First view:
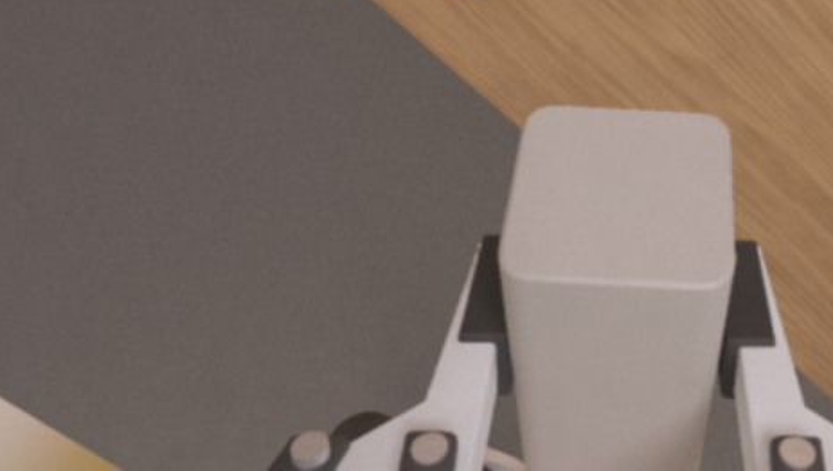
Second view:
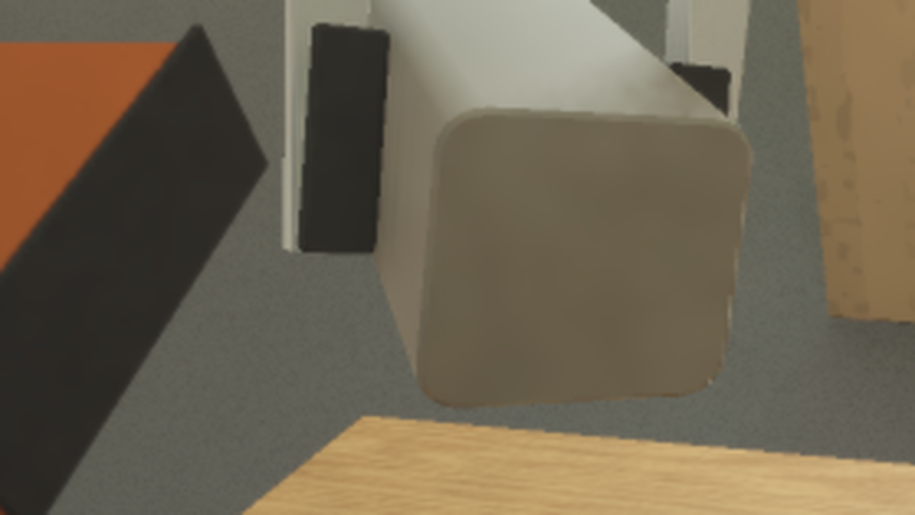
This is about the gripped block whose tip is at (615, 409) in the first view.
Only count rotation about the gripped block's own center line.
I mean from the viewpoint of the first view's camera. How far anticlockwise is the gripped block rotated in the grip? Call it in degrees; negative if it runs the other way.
-2

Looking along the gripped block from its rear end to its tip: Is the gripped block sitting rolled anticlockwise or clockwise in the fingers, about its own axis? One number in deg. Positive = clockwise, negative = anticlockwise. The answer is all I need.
2
